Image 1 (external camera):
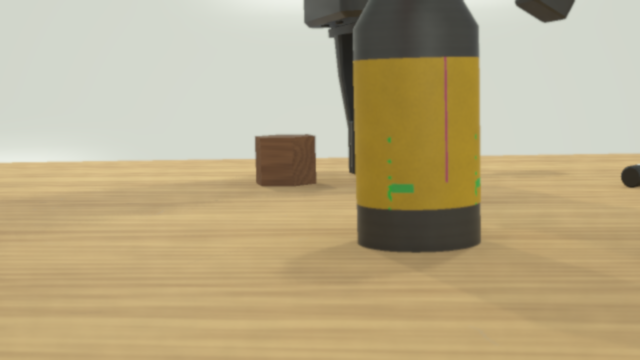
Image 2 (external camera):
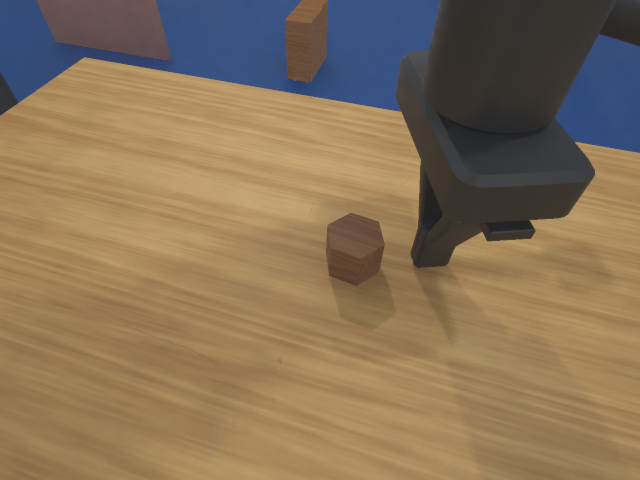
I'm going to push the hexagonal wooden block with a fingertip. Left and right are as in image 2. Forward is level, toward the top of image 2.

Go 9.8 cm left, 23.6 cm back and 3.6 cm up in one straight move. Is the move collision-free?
Yes
